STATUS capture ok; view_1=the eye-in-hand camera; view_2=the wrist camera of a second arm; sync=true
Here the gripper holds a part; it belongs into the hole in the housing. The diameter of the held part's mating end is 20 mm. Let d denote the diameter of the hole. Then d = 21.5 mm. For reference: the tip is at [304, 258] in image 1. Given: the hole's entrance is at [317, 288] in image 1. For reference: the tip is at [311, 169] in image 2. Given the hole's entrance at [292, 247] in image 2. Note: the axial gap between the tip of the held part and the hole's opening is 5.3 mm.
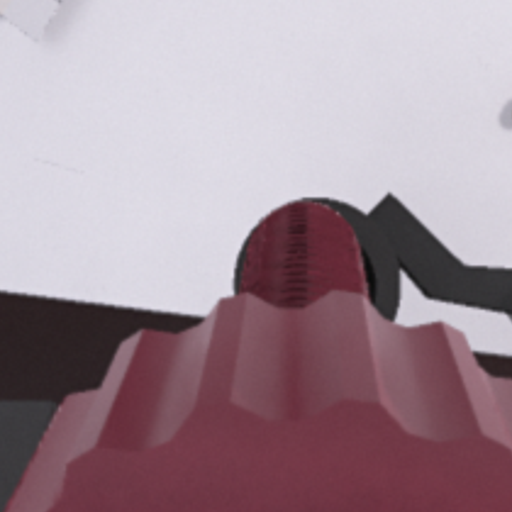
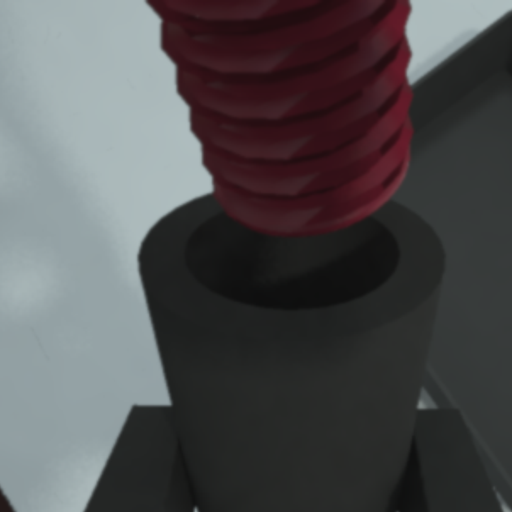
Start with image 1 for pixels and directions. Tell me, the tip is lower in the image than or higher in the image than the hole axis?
higher

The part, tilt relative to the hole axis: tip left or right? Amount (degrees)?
left, 2°

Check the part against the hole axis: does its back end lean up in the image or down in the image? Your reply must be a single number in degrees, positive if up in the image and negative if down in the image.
-17

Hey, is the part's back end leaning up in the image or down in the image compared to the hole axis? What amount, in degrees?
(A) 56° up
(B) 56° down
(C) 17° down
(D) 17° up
C
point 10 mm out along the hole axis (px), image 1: [315, 290]
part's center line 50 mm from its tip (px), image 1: [304, 379]
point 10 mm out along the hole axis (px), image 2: [290, 136]
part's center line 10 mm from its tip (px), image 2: [291, 58]
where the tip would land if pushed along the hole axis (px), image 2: [311, 223]
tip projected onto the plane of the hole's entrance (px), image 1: [305, 259]
